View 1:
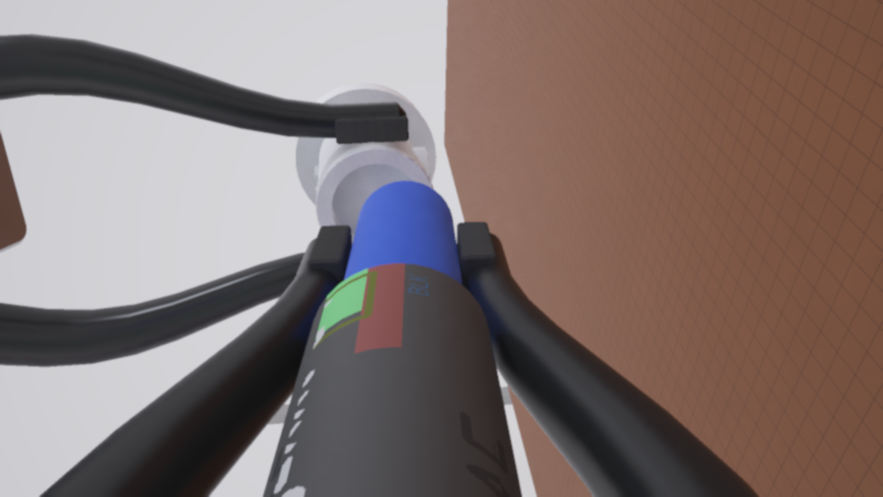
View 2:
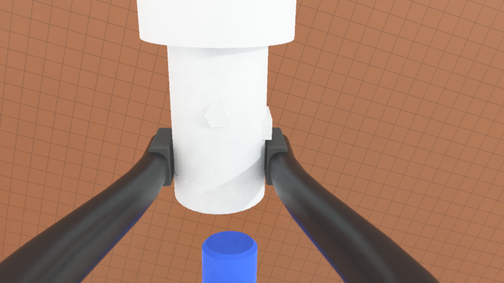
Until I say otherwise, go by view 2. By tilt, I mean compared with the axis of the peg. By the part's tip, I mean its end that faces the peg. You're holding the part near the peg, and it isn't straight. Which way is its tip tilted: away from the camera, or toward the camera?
away
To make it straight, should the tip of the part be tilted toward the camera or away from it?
The tip should be tilted 7° toward the camera.
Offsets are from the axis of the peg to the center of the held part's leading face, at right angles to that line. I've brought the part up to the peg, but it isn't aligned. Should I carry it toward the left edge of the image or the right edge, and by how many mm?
The right edge, 3.5 mm
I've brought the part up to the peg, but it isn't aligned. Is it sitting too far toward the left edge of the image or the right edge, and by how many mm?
The left edge, 3.5 mm
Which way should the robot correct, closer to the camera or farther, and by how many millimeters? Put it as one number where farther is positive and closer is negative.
+7.4 mm
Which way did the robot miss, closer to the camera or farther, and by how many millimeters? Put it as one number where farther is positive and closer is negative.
-7.4 mm
